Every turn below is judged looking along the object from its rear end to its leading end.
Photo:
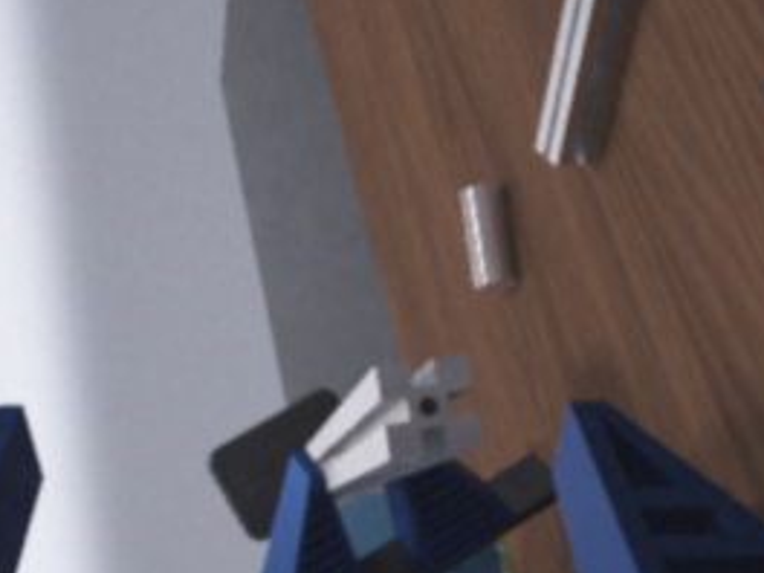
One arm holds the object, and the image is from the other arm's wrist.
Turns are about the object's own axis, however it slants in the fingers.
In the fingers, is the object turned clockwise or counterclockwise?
counterclockwise
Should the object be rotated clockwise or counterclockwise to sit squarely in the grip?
clockwise
